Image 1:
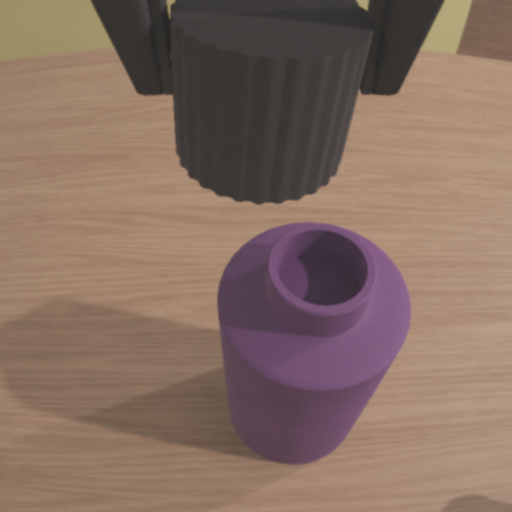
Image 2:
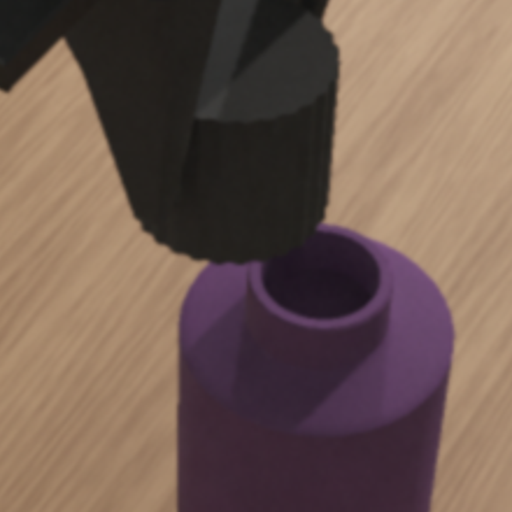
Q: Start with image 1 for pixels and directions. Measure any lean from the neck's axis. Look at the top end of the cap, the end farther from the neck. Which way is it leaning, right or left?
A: Right
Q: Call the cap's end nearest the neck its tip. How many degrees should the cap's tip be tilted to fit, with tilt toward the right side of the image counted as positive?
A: 2.9°
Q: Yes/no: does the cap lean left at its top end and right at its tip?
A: no
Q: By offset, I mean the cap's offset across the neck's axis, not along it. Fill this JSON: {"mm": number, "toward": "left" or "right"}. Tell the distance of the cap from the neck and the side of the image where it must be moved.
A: {"mm": 17.1, "toward": "right"}
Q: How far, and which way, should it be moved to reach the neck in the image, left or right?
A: 17.1 mm right
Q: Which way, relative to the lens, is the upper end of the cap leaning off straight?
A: Away from the lens
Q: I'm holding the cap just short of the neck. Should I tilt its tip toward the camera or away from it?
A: Away from the camera.
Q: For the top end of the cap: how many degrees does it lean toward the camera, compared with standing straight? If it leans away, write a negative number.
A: -1.7°
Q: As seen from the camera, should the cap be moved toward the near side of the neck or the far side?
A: near
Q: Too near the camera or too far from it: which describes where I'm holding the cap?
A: Too far from it.
